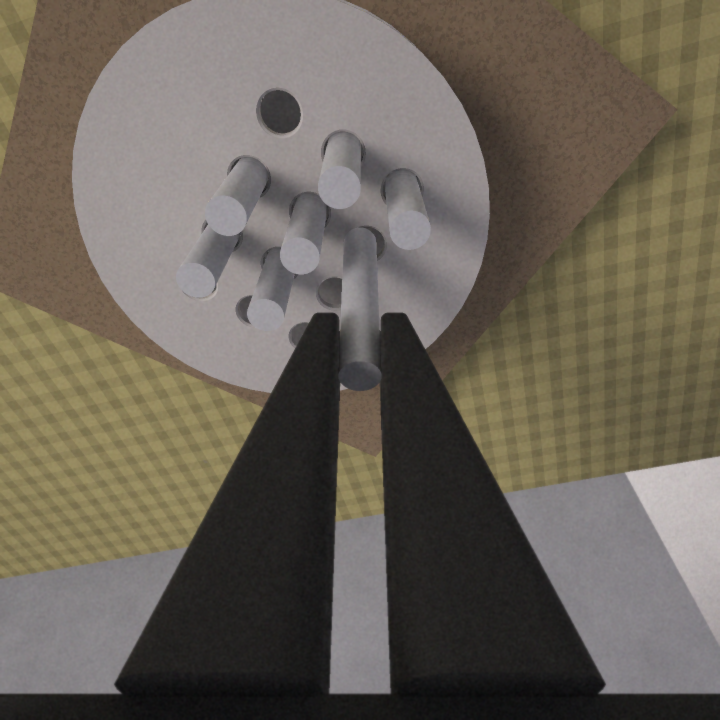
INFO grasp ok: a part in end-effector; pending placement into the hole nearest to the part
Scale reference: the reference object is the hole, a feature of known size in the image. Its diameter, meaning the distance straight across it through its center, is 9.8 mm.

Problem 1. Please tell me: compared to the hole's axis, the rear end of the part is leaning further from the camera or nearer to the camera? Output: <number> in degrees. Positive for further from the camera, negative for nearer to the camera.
10
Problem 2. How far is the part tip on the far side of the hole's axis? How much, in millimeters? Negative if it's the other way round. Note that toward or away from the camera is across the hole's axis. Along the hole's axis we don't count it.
-2
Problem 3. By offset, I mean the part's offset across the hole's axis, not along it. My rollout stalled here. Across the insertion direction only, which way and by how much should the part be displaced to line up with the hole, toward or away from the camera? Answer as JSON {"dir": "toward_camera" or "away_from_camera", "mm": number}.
{"dir": "away_from_camera", "mm": 2}
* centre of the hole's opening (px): [366, 245]
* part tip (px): [360, 240]
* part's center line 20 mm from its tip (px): [360, 285]
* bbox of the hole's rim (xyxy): [348, 227, 384, 261]
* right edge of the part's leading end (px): [374, 240]
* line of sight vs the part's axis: 32°
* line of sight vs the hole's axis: 23°
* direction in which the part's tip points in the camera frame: [0.00, -0.70, 0.71]
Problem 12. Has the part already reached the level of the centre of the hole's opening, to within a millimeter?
yes
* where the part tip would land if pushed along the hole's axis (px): [360, 239]
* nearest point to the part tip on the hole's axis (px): [366, 246]
